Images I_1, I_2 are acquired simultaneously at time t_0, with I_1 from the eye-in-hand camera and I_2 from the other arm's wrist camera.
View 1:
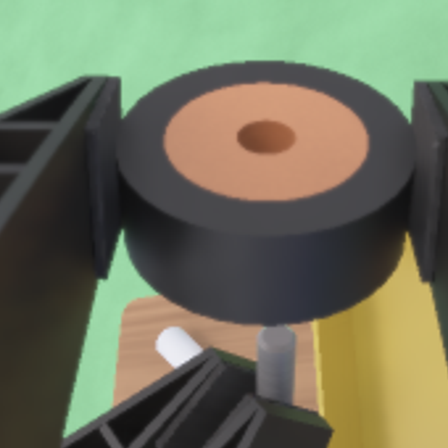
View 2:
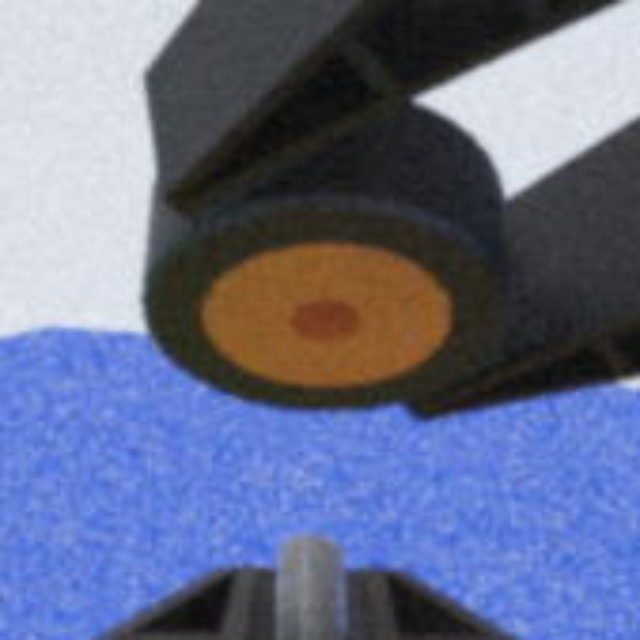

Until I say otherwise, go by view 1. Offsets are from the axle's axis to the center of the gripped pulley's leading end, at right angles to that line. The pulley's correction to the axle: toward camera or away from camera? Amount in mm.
Away from camera, 2.7 mm.

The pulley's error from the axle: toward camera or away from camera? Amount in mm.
Toward camera, 2.7 mm.

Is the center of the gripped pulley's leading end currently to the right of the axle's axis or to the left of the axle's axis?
Left

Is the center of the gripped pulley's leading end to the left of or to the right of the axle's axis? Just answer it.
Left

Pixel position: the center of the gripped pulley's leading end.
[264, 229]

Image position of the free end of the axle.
[277, 335]

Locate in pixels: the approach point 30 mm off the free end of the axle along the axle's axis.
[281, 159]

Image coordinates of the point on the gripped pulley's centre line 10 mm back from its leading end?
[265, 162]

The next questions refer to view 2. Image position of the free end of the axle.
[310, 545]

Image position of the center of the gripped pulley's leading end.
[326, 321]

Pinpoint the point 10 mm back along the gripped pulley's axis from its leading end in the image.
[327, 236]

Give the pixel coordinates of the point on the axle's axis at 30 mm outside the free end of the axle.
[314, 267]

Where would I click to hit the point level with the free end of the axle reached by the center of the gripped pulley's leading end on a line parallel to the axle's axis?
[325, 529]

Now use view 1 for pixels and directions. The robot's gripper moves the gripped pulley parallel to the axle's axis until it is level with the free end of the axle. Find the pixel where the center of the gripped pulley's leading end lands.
[263, 349]
